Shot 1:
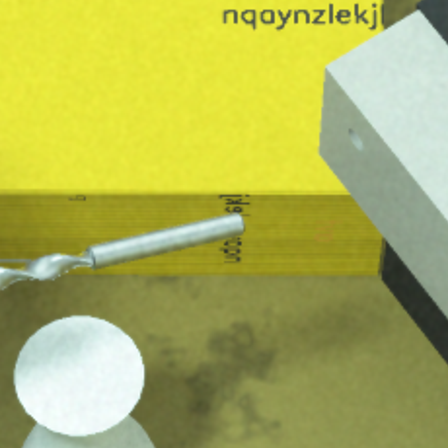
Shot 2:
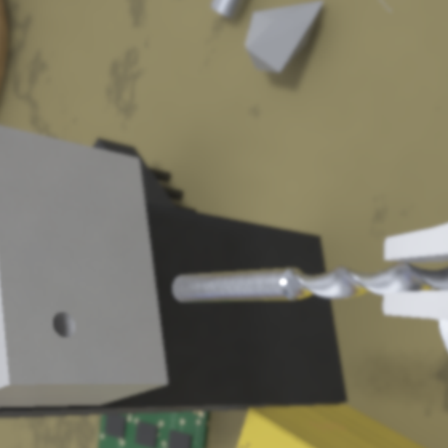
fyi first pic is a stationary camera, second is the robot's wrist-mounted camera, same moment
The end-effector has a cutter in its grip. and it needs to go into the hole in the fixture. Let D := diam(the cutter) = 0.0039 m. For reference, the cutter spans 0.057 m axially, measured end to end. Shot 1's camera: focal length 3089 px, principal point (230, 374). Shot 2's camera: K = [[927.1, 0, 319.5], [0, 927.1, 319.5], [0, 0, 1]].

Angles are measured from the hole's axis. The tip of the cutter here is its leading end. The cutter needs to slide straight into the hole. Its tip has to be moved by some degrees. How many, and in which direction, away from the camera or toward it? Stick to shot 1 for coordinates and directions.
5 degrees, toward the camera.
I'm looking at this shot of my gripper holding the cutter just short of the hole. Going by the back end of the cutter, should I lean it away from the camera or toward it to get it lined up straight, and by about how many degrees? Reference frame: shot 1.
Away from the camera, 5°
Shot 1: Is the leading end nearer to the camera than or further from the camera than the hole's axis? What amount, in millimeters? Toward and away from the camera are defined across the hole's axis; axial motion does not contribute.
4.1 mm further
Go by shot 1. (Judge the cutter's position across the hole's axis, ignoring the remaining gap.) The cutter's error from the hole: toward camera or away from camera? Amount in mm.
Away from camera, 4.1 mm.
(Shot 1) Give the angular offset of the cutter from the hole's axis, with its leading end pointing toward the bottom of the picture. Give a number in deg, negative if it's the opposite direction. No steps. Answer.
18
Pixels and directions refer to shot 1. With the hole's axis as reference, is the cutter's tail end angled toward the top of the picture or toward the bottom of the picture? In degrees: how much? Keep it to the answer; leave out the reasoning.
18° up
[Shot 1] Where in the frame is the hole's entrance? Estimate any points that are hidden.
(356, 140)
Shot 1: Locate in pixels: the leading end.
(240, 223)
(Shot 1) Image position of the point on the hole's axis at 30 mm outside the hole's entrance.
(200, 235)
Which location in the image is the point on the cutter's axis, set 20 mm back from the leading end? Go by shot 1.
(123, 250)
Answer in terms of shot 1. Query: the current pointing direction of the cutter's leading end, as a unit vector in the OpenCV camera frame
[0.92, -0.23, 0.31]
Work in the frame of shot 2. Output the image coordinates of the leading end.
(183, 288)
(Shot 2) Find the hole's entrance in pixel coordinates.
(64, 324)
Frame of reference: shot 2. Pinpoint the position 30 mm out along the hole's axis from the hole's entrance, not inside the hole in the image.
(197, 271)
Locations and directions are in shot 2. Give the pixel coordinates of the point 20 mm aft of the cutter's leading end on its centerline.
(267, 285)
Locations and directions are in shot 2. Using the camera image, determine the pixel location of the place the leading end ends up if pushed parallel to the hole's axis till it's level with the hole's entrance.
(87, 326)
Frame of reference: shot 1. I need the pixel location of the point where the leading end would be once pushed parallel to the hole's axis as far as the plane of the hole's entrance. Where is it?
(354, 153)
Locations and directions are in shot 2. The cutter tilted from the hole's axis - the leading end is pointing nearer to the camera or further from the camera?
further
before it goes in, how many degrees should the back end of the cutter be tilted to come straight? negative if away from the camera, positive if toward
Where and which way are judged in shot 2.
-16°
